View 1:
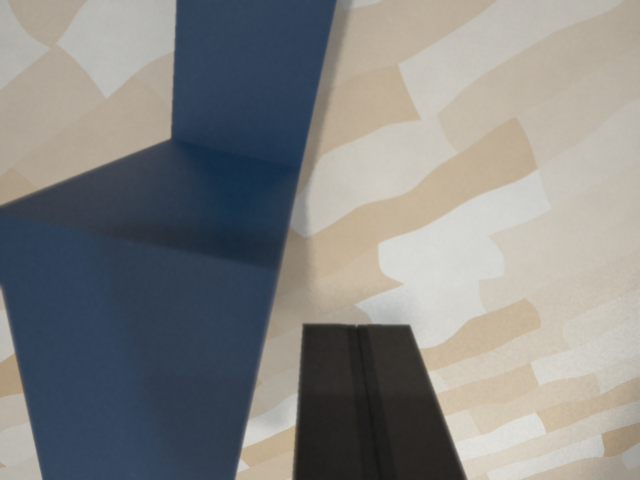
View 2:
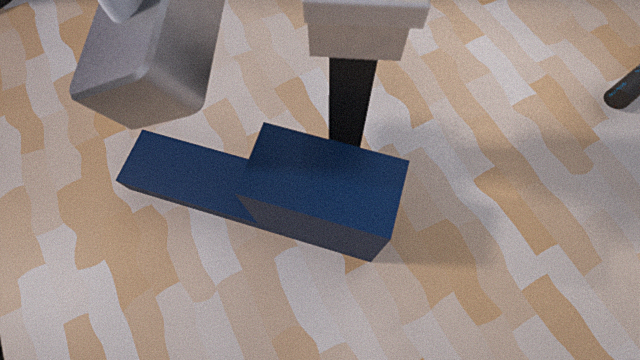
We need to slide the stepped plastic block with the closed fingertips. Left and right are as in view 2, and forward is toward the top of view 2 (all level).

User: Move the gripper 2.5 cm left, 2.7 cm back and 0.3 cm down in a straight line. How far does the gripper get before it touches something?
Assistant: About 1.0 cm
